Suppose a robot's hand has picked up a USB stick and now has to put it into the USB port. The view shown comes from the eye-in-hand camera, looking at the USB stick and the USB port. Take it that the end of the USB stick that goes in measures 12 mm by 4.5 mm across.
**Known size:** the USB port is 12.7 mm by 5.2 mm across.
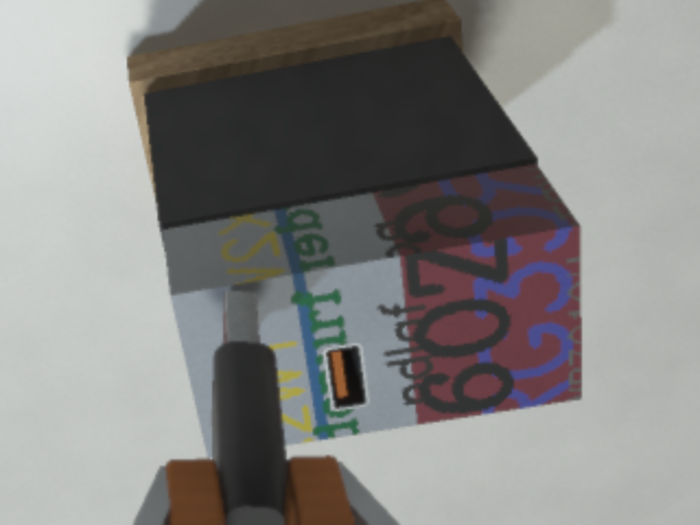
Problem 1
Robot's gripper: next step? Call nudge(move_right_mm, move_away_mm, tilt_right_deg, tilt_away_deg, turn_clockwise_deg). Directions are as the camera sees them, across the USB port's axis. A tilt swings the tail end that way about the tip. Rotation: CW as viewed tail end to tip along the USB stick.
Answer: nudge(13.6, 19.2, 5, 0, -11)

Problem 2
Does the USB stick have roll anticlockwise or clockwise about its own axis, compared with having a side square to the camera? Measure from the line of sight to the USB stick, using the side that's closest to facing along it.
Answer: Clockwise

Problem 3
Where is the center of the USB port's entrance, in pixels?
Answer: x=346, y=377

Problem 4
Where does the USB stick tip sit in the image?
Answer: x=238, y=321

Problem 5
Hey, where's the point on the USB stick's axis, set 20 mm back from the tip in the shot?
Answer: x=246, y=433

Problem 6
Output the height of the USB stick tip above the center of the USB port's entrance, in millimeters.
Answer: 3.6

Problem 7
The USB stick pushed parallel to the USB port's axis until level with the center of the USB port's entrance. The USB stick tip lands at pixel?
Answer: x=235, y=304
